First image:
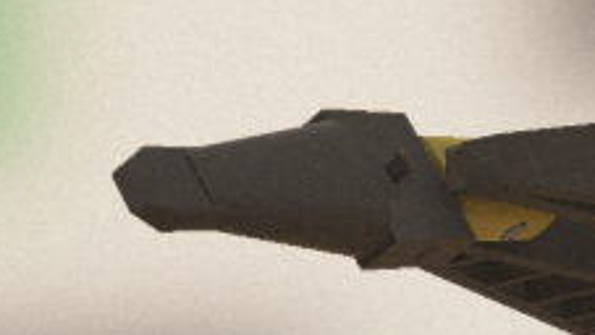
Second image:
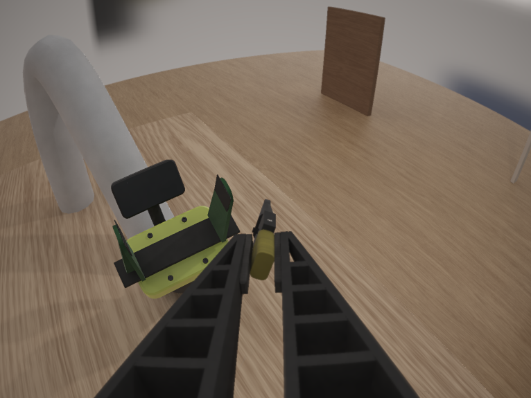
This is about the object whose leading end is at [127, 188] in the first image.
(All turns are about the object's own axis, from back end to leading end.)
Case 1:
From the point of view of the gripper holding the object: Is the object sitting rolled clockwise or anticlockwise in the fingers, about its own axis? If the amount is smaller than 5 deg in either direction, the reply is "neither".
clockwise
